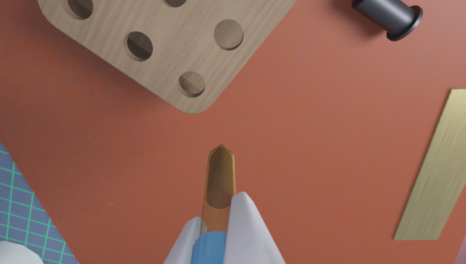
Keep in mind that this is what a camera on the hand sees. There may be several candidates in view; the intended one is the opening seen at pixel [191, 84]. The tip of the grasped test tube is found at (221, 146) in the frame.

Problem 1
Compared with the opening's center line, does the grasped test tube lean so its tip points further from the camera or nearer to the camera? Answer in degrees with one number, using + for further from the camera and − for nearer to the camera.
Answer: 2
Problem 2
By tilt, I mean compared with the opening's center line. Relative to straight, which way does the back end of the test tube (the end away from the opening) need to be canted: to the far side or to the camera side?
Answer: Far side
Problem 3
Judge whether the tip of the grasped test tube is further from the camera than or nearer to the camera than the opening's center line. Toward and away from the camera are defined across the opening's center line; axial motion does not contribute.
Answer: further
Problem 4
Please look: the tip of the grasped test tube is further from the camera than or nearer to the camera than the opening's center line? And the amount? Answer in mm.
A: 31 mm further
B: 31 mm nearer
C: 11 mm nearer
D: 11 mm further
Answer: A
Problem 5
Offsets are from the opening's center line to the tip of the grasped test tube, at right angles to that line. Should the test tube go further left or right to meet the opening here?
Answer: left
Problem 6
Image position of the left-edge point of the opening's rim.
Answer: (177, 82)
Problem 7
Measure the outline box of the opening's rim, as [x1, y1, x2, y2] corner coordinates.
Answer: [177, 71, 205, 97]
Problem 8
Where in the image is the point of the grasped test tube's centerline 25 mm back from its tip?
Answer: (220, 171)
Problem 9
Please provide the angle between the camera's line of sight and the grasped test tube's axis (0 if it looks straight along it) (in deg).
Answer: 30°
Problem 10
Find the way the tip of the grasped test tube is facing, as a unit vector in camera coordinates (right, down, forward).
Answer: [0.00, -0.46, 0.89]
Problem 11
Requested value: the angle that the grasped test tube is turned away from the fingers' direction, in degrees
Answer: 0°
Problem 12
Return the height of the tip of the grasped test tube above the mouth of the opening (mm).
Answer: 9 mm
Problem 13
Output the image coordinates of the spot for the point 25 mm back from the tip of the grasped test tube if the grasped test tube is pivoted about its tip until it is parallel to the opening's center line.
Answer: (220, 173)
